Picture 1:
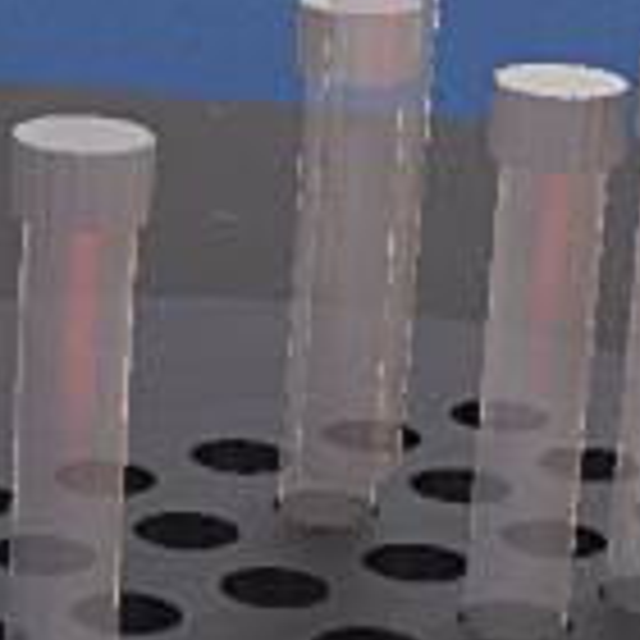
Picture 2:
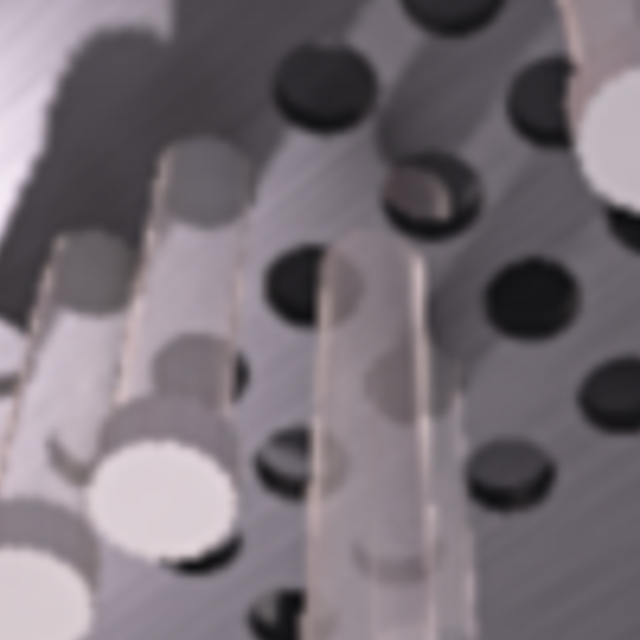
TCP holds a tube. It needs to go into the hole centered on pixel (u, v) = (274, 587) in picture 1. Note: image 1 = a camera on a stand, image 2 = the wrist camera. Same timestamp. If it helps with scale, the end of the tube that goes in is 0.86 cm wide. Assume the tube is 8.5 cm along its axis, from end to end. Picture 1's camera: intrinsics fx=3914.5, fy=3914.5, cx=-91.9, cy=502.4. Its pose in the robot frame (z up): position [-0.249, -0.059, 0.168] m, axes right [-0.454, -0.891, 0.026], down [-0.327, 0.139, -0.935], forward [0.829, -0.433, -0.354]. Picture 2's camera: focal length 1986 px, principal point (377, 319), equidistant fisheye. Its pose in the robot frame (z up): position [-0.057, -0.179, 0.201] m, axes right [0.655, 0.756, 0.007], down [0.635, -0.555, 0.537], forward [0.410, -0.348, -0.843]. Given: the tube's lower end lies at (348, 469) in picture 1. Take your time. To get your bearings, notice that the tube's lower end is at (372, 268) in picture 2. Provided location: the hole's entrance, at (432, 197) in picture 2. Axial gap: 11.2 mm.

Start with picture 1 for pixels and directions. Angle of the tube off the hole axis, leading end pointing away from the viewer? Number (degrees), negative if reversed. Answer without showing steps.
1

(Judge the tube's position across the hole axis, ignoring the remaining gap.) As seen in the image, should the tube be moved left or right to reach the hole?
Left

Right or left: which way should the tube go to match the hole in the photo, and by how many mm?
Left, 5.6 mm
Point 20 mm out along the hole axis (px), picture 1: (288, 367)
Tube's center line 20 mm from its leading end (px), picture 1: (365, 246)
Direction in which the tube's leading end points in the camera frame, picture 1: [-0.03, 0.93, 0.38]
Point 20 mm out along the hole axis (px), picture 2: (440, 314)
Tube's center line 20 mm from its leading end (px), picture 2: (371, 395)
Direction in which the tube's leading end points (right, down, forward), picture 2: [0.00, -0.52, 0.85]
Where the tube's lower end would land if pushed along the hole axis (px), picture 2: (371, 205)
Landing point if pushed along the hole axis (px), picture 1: (339, 591)
